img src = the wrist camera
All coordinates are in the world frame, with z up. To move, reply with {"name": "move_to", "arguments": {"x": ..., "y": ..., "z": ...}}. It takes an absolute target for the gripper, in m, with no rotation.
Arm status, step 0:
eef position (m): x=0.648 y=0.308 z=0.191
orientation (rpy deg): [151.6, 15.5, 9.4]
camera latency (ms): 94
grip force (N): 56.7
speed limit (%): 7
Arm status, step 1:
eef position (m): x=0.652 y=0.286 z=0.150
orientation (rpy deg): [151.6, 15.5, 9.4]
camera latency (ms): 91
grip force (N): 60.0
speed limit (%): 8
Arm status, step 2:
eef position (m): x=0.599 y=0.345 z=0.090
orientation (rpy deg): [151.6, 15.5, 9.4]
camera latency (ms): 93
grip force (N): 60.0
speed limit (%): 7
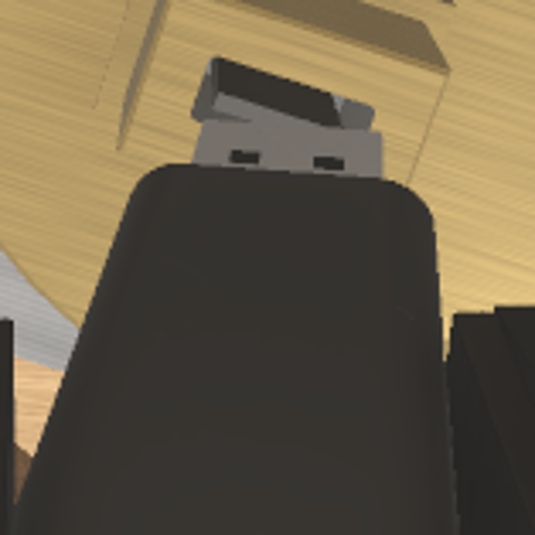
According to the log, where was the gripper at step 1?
x=0.652 y=0.286 z=0.150
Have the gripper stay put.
{"name": "move_to", "arguments": {"x": 0.599, "y": 0.345, "z": 0.090}}
